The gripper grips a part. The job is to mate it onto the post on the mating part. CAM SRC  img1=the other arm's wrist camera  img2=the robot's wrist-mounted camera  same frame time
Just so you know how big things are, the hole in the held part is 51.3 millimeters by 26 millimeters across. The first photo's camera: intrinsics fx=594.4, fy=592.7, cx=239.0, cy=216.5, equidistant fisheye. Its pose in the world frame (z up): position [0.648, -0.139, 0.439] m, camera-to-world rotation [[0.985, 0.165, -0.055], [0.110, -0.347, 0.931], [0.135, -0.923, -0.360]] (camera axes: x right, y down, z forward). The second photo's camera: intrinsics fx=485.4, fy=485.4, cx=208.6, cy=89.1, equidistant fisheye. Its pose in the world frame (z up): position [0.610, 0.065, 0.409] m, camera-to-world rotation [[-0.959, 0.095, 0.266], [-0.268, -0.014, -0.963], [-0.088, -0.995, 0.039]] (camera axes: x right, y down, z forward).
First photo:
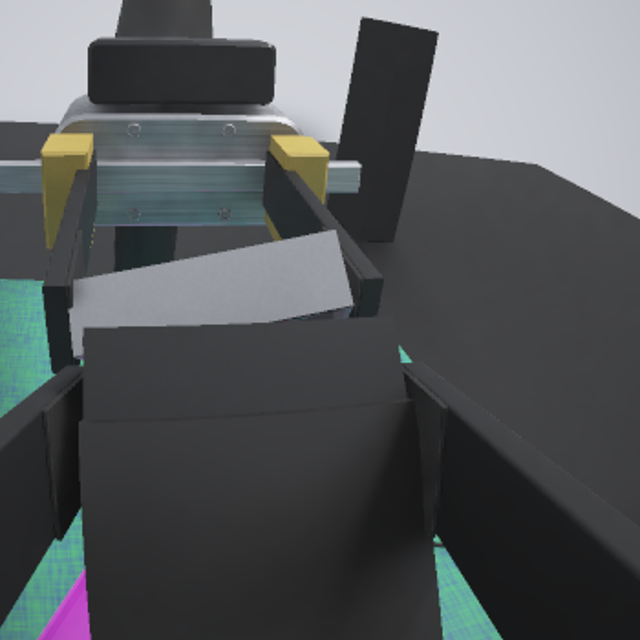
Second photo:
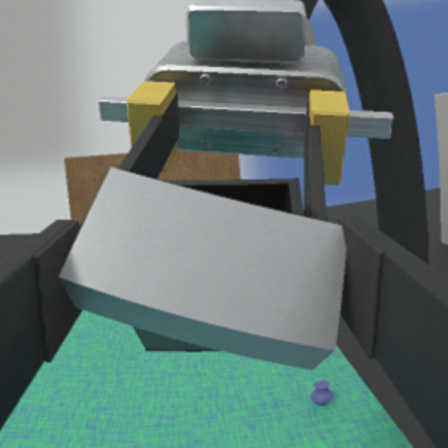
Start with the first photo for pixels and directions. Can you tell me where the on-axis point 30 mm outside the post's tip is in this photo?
(221, 194)
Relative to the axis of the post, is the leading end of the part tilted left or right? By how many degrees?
Right, 5°
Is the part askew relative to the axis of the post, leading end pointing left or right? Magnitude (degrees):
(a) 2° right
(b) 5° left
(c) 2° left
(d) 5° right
d
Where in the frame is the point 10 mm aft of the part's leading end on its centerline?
(212, 300)
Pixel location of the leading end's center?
(220, 345)
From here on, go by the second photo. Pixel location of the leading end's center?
(205, 286)
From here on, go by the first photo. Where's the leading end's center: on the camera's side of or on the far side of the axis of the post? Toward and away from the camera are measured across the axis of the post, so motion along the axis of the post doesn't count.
Far side
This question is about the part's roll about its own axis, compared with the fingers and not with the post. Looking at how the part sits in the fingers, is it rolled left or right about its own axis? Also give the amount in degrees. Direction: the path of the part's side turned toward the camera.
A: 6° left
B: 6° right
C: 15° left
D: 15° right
C
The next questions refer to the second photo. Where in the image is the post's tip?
(206, 221)
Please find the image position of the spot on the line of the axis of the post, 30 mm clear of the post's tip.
(205, 152)
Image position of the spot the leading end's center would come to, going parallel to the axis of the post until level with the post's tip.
(205, 292)
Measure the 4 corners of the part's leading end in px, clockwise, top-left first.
(114, 205), (327, 259), (312, 370), (70, 305)
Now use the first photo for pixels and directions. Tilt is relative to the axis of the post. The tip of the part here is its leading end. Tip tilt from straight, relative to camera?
5° away from the camera.
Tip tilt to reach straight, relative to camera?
5° toward the camera.
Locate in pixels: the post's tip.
(233, 343)
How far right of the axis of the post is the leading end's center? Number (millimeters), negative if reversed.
-2.6
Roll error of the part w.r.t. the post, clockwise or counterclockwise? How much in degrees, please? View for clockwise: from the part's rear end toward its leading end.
Clockwise, 15°
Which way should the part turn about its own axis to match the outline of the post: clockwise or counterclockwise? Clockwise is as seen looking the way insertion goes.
Counterclockwise
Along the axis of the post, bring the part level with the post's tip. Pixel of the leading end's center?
(221, 367)
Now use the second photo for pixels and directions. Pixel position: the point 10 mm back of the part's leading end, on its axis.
(210, 267)
